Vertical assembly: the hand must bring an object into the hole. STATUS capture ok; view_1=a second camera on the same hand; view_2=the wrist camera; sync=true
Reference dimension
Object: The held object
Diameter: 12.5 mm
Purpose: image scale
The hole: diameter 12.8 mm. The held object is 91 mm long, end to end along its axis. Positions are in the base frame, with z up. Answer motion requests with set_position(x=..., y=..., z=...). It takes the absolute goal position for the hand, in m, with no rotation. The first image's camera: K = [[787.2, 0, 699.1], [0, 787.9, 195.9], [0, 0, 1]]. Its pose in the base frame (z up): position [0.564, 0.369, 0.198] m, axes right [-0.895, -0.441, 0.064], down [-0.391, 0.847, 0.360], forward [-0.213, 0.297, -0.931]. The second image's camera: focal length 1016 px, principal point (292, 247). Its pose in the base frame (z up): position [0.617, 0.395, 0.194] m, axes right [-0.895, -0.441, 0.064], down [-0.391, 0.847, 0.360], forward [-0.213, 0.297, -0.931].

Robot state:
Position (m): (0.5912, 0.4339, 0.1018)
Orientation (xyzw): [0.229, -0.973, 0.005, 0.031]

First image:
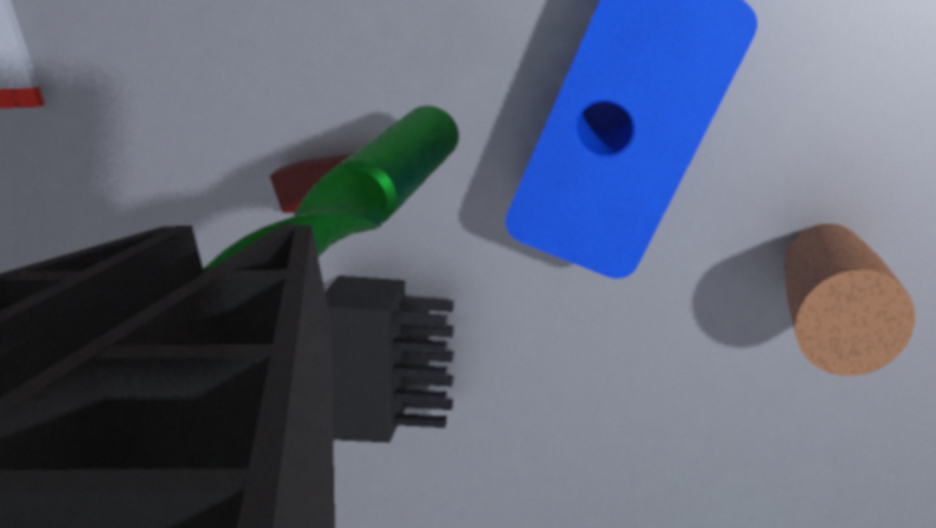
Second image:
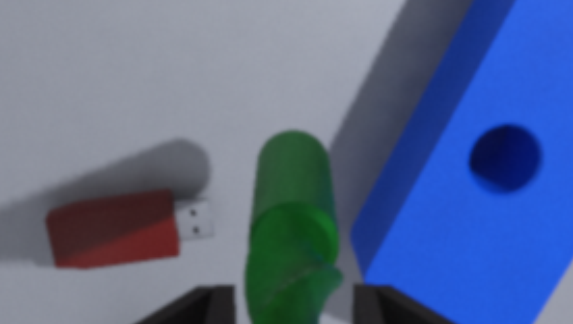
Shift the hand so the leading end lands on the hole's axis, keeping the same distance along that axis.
set_position(x=0.5569, y=0.4183, z=0.1018)
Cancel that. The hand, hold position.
set_position(x=0.5912, y=0.4339, z=0.1018)
